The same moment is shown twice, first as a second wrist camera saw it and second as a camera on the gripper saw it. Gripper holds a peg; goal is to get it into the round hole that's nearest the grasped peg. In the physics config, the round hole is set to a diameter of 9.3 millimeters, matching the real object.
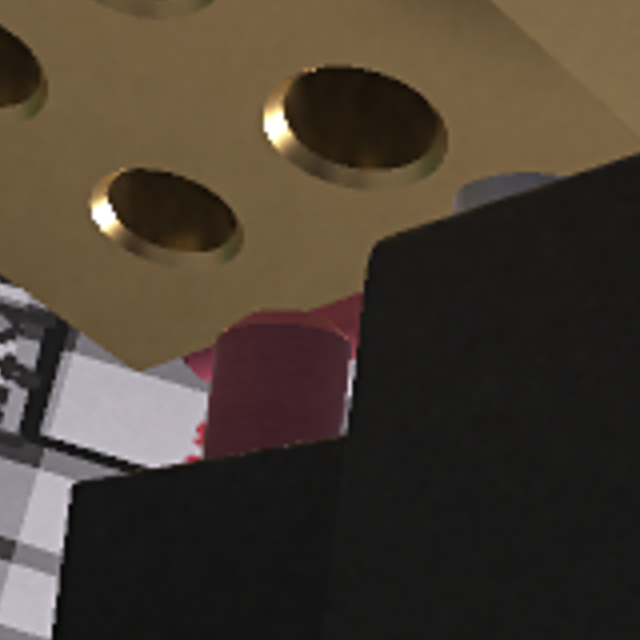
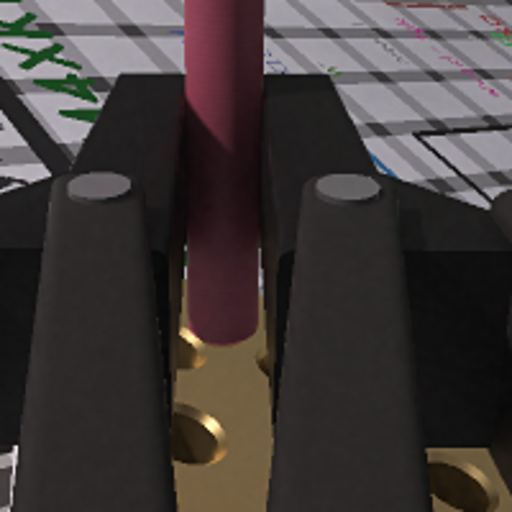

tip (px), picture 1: (285, 324)
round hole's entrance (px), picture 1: (353, 130)
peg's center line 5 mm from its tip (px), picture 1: (275, 407)
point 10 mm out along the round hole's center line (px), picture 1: (298, 267)
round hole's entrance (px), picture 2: (182, 432)
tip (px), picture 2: (222, 334)
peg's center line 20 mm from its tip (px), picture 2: (223, 165)
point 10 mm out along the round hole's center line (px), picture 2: (210, 361)
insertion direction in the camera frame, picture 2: [-0.32, 0.86, 0.39]
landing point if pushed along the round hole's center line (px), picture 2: (182, 436)
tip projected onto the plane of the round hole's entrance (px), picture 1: (365, 127)
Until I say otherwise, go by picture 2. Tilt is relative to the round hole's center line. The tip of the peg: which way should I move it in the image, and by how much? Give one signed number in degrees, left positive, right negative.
18°
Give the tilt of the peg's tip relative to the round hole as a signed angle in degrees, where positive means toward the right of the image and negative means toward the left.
+18°
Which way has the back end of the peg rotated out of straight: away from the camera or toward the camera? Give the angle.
Toward the camera, 4°
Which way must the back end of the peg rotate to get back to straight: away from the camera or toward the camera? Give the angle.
Away from the camera, 4°
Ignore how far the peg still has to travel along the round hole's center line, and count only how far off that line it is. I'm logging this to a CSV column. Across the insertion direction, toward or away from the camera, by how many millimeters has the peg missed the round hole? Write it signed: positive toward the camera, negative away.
0.8
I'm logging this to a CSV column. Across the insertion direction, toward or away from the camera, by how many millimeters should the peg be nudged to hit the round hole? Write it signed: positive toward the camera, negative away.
-0.8
